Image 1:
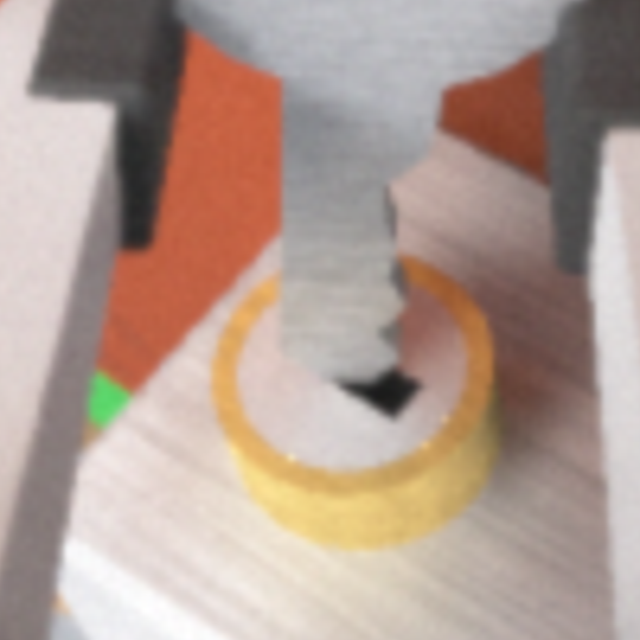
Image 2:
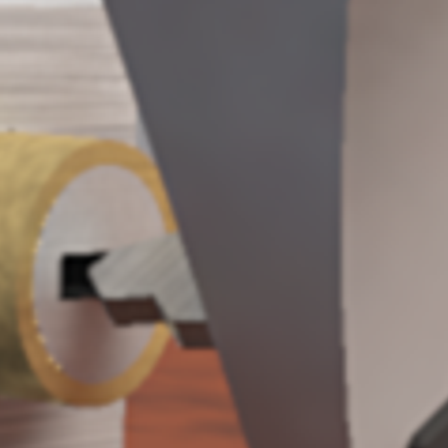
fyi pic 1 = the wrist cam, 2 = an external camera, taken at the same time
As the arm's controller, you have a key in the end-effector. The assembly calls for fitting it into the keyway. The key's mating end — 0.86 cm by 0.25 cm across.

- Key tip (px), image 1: (349, 364)
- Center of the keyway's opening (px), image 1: (351, 368)
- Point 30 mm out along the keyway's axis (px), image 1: (278, 92)
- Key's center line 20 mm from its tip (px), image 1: (358, 181)
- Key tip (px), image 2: (107, 274)
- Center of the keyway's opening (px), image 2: (101, 274)
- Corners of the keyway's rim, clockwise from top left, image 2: (58, 253), (144, 247), (142, 295), (56, 302)
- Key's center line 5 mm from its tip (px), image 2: (162, 291)
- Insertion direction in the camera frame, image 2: [-0.71, -0.07, 0.70]
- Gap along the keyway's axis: 0.4 mm
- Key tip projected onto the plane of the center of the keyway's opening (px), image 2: (102, 274)
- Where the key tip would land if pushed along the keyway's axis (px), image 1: (349, 367)

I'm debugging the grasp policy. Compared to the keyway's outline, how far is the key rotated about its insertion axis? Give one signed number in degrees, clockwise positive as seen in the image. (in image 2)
-35.3°

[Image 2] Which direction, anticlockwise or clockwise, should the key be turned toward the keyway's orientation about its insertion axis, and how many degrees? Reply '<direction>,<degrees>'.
clockwise,35.3

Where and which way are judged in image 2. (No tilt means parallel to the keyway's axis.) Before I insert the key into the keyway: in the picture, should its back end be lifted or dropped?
Lifted

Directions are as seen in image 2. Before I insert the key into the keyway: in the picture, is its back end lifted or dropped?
Dropped

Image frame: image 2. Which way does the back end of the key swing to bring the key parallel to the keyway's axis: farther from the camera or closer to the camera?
Farther

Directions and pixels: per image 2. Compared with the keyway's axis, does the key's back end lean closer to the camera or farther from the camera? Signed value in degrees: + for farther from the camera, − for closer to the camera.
-5.1
